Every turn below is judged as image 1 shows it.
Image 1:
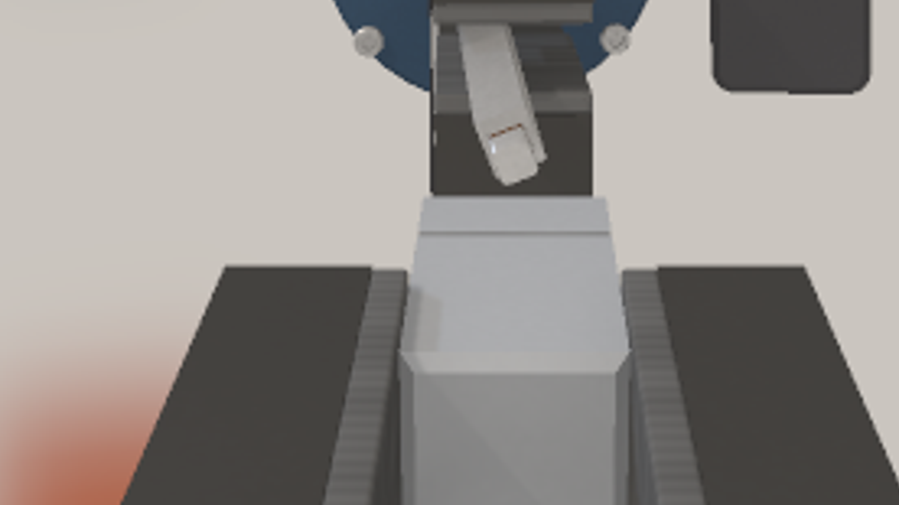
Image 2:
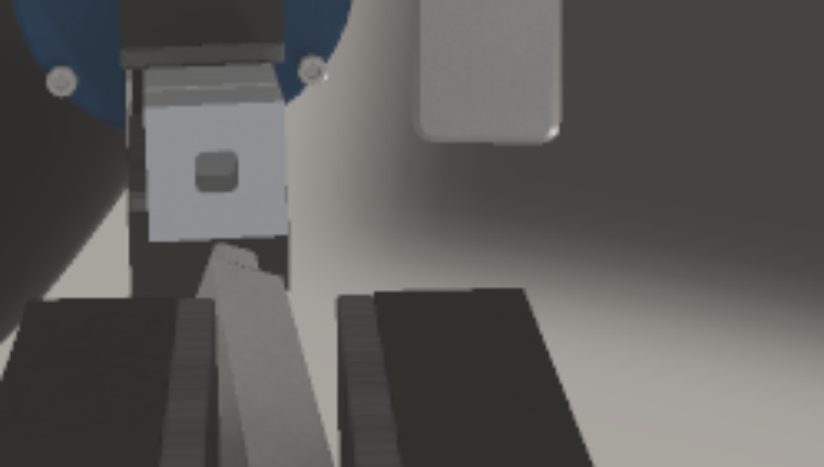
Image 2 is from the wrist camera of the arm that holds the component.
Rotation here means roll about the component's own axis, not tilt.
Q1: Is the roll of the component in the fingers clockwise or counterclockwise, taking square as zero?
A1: Counterclockwise
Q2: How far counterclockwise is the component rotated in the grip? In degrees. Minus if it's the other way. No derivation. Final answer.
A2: 21.1
